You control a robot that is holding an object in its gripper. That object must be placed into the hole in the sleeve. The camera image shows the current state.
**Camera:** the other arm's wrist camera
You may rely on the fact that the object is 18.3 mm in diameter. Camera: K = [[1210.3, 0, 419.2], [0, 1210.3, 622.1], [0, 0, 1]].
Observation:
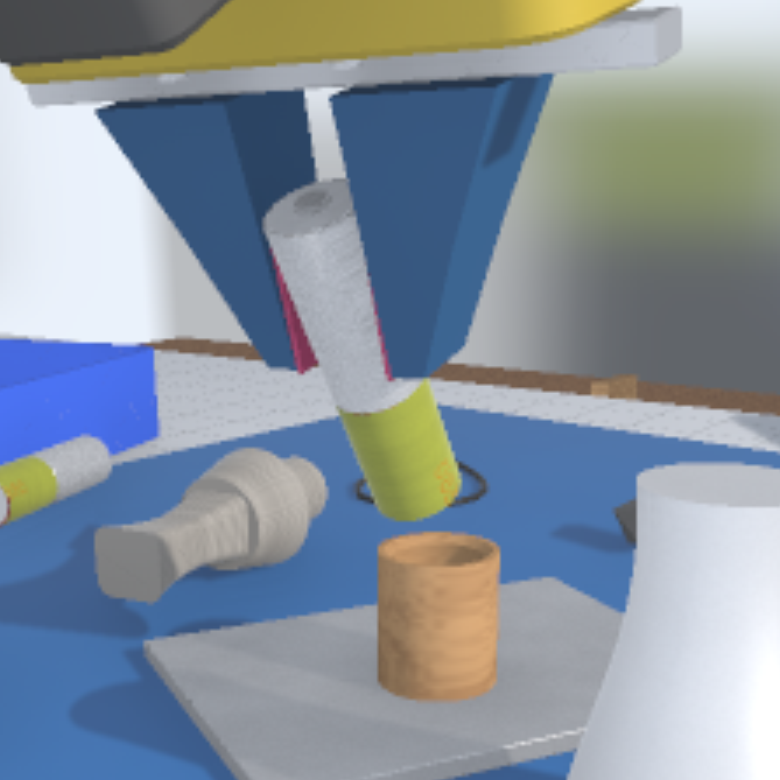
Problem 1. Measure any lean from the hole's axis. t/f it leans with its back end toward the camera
true
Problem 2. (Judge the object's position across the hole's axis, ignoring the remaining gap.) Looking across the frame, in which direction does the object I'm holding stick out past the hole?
To the left.
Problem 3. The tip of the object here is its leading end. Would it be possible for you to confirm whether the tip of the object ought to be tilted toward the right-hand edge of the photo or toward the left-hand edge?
It ought to be tilted toward the left-hand edge.
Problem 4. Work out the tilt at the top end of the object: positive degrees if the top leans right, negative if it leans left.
-16°
